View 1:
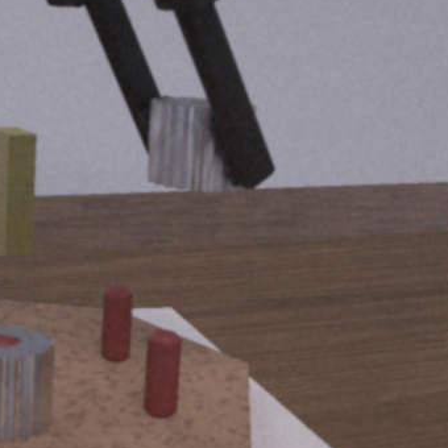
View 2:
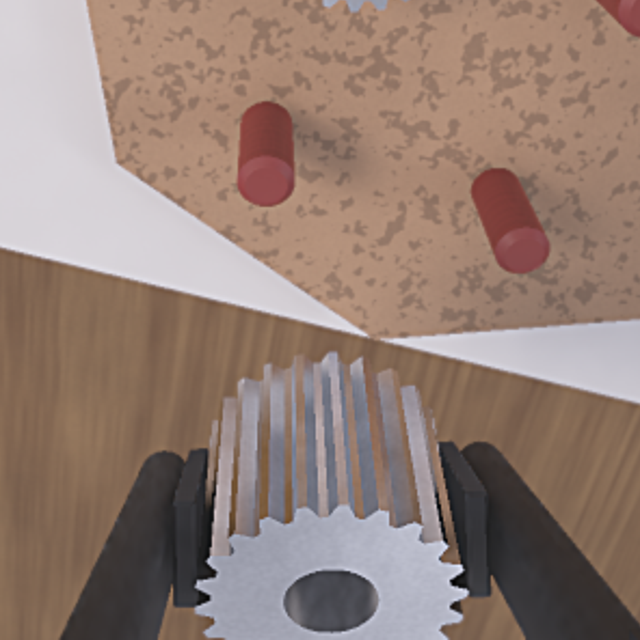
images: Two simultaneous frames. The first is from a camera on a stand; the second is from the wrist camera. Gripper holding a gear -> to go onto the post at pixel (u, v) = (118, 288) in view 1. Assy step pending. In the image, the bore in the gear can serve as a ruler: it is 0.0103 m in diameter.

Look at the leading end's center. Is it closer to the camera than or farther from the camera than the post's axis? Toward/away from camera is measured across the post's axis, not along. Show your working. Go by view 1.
View 1: leading end at (198, 182), post at (118, 288)
View 2: leading end at (323, 440), post at (524, 255)
Let g be the gap along the axis, d the offset away from view 1's camera, and s the offset to the right in view 1
s ≈ 22.1 mm
In view 1 it looks 31.5 mm out along the axis: 0.96 g + 0.26 d - 0.01 s = 31.5
In view 2 it looks 12.5 mm out along the axis: 0.61 g + 0.7 d + 0.36 s = 12.5
Solving: g = 40.9 mm, d = -29.2 mm
So: closer
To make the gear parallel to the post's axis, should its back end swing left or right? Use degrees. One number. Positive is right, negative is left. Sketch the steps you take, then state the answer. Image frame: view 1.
Leading end at (198, 182)
20 mm back along its center line: (202, 113)
If it were straight, that would be at (202, 112)
The difference has a component of 0.4 px right
At about 3.57 px/mm, that's 0.4 / 3.57 = 0.1 mm
Its back end leans asin(0.1 / 20) = 0° that way
So: 0
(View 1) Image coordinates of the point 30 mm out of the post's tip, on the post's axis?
(123, 197)
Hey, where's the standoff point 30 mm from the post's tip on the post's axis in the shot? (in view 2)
(577, 377)
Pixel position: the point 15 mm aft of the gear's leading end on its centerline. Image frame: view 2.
(328, 538)
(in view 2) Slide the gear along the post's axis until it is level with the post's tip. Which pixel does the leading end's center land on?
(310, 258)
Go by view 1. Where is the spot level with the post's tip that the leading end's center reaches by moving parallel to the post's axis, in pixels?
(189, 319)
